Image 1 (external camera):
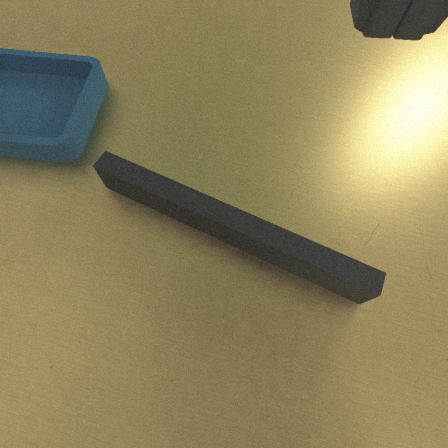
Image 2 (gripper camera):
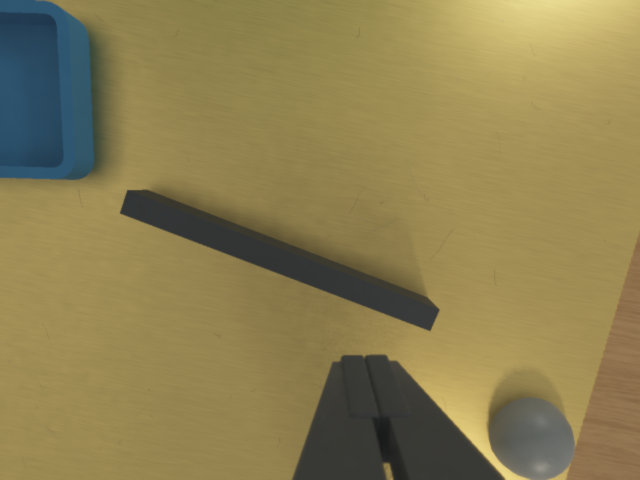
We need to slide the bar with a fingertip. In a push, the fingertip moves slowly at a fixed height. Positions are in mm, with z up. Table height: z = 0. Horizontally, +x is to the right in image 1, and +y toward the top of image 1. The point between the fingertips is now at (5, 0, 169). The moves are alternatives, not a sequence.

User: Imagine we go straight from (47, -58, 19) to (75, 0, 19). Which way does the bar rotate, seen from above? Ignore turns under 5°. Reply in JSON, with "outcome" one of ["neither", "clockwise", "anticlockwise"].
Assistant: {"outcome": "anticlockwise"}

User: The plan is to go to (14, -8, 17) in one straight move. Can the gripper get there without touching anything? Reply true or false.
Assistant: false

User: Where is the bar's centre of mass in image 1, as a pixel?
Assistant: (227, 224)

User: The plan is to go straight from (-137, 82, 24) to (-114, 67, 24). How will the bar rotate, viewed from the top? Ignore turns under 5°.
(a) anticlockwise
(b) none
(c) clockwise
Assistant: b

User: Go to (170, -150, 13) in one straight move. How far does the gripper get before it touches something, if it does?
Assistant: About 243 mm

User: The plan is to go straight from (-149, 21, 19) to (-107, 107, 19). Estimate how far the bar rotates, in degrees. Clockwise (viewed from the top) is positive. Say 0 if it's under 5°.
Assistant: 26

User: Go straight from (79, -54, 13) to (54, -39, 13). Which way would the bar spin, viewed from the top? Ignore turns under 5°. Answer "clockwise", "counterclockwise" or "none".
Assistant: none

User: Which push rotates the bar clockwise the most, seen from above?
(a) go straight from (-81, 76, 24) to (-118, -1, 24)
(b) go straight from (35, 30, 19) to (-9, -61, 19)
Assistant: (b)
